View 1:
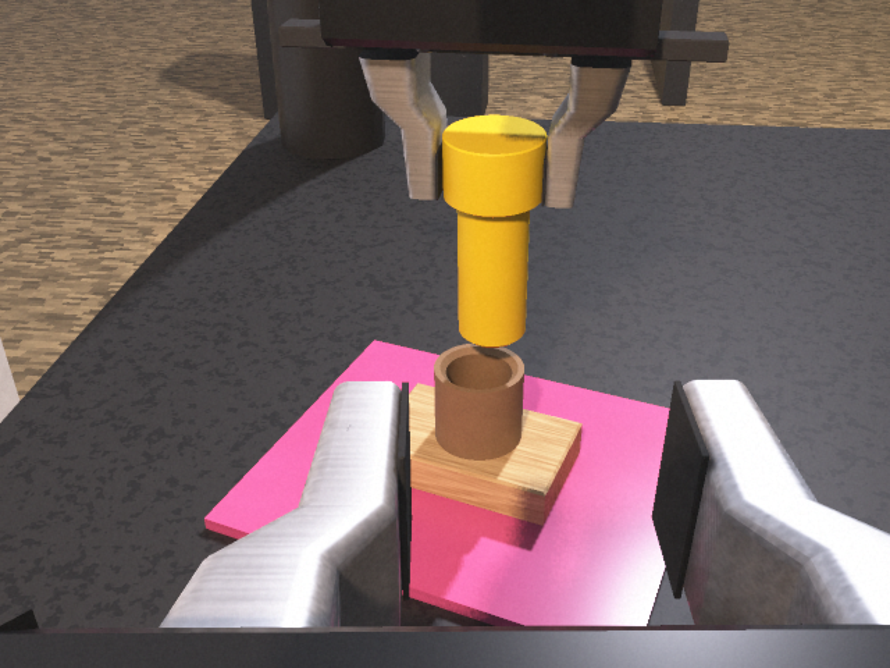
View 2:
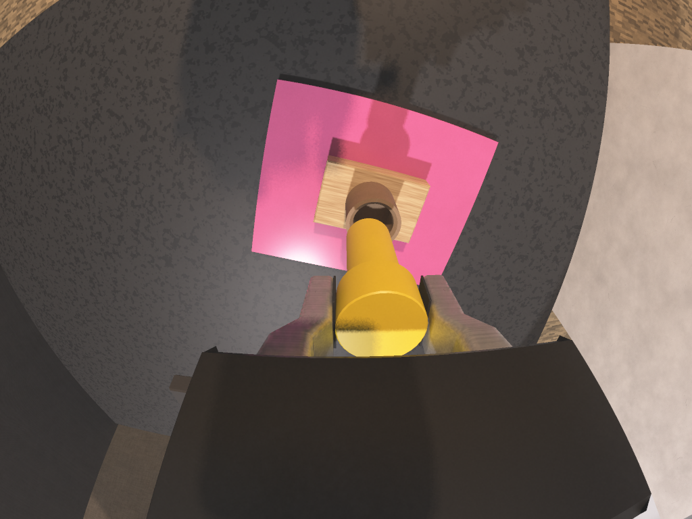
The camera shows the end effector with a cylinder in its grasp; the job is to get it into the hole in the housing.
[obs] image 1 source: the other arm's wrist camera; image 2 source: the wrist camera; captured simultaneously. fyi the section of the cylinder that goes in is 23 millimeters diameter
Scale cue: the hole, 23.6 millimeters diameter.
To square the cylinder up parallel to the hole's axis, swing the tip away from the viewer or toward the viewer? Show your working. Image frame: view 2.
If it were straight, the cylinder would be seen about 29° from end-on
It's seen about 26° from end-on
Its back end leans 29 - 26 = 3° toward the viewer, so its tip points away from the viewer
Answer: Toward

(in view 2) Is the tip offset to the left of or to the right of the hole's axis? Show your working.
Tip at [367, 237], hole at [373, 224]
Gap along the axis ≈ 14.7 mm
Pushed straight in, it lands at [366, 224]
Its miss has a component of 7.5 px to the left
Scale that way ≈ 1.76 px/mm
Offset = 7.5 / 1.76 = 4.3 mm
Answer: Left

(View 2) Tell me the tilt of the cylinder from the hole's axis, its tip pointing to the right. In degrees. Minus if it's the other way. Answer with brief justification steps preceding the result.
Tip at [367, 237]
50 mm back along its center line: [376, 292]
If it were straight, that would be at [376, 297]
The difference has a component of 1.3 px to the right
At about 2.54 px/mm, that's 1.3 / 2.54 = 0.5 mm
Its back end leans asin(0.5 / 50) = 1° that way, so its tip points to the left
Answer: -1
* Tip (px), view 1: [491, 332]
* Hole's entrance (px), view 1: [479, 367]
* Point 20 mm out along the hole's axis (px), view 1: [479, 318]
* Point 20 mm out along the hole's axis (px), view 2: [376, 241]
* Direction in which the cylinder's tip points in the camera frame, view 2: [-0.01, -0.49, 0.87]
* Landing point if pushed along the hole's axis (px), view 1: [491, 367]

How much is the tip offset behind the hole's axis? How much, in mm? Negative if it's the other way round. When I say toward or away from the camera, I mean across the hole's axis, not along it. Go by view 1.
-0.3
